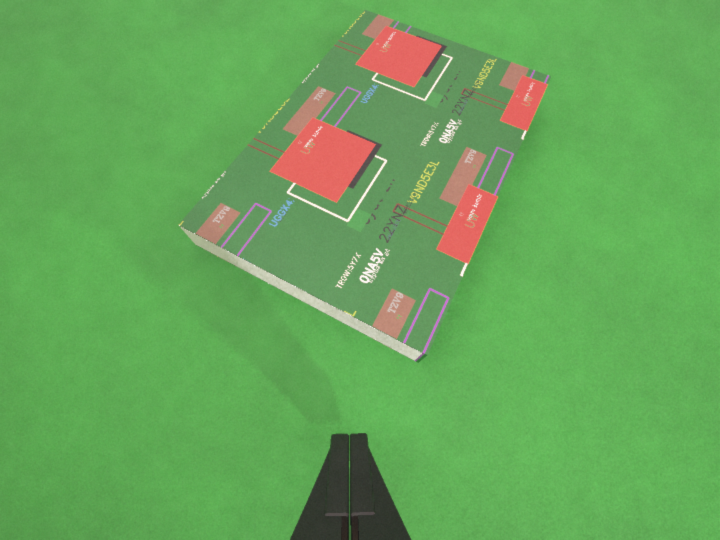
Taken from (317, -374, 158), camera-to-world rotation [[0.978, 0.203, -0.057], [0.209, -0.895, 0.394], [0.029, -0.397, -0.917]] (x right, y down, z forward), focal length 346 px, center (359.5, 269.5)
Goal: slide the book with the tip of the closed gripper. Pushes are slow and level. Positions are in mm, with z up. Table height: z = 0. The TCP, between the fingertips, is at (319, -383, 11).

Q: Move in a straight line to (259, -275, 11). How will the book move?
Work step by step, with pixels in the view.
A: The push goes from (349, 447) to (281, 187).
In the view, it goes mostly up.
The center of mass is at (386, 154).
The push's line passes left of the center of mass.
Pushing up, left of the center of mass, turns it clockwise.
Answer: It slides, and turns clockwise by about 25° (seen from above).
